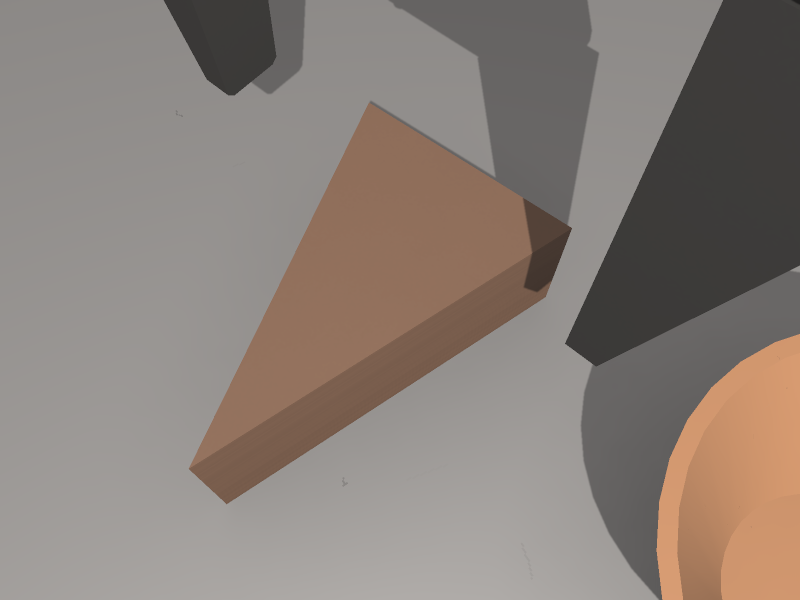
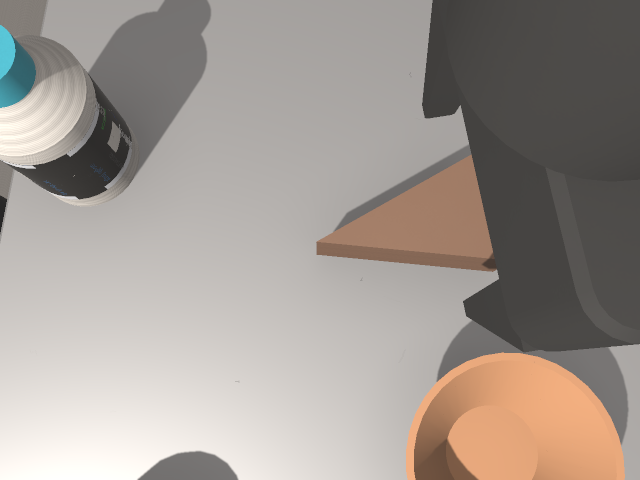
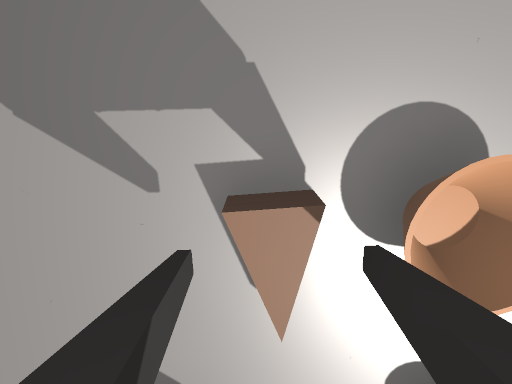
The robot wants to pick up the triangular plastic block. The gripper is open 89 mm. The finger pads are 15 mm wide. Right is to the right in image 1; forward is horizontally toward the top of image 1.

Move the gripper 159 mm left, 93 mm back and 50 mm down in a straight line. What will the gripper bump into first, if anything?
The bottle
